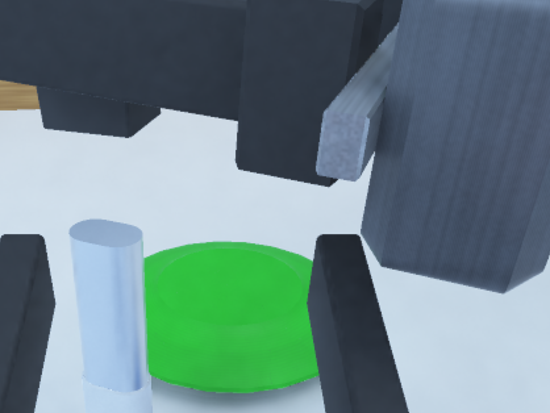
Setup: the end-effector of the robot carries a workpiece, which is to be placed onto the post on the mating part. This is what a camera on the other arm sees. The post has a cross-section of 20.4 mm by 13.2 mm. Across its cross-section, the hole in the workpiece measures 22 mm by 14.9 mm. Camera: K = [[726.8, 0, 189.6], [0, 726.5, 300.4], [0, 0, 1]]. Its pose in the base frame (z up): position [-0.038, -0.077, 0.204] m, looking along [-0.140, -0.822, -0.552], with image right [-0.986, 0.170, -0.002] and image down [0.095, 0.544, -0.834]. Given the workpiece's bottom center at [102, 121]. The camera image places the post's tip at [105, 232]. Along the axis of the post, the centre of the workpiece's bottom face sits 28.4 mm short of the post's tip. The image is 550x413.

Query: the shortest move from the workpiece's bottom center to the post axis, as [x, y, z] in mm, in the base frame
[1.6, 5.7, 0.0]
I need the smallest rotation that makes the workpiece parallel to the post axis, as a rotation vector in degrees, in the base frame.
[0, -3, 0]
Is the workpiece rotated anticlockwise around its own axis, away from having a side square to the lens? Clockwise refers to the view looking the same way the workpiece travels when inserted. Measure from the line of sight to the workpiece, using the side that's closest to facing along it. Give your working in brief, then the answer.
Across its bottom, its midline runs from [60, 116] to [147, 125]
Square to the camera, that would run from [52, 126] to [152, 115]
So it's rolled about 32° clockwise
Final answer: no
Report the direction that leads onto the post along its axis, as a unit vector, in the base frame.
[0.00, 0.00, -1.00]
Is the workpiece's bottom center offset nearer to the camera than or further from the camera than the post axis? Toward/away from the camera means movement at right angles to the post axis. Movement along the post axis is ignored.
further
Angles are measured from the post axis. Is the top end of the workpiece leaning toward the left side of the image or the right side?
Left side
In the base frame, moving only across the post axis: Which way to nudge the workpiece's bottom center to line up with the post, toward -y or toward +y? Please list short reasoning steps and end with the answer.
Move to the right ≈ -1.3 mm, along [-1.00, 0.04, 0.00]
Move further from the camera ≈ -5.8 mm, along [-0.04, -1.00, 0.00]
y: -1.3 × 0.04 + -5.8 × -1.0 = 5.7 mm
Final answer: +y
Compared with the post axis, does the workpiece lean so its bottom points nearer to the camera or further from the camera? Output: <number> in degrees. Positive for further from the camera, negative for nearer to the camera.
0
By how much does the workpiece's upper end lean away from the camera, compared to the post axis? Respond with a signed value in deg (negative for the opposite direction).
0
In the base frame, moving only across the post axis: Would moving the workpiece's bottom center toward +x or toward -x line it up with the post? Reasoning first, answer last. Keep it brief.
Move to the right ≈ -1.3 mm, along [-1.00, 0.04, 0.00]
Move further from the camera ≈ -5.8 mm, along [-0.04, -1.00, 0.00]
x: -1.3 × -1.0 + -5.8 × -0.04 = 1.5 mm
Final answer: +x
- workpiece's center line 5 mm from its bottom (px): [100, 101]
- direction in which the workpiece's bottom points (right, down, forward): [0.06, 0.83, 0.56]
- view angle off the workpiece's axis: 70°
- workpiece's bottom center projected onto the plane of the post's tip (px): [110, 222]
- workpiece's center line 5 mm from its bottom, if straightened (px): [101, 101]
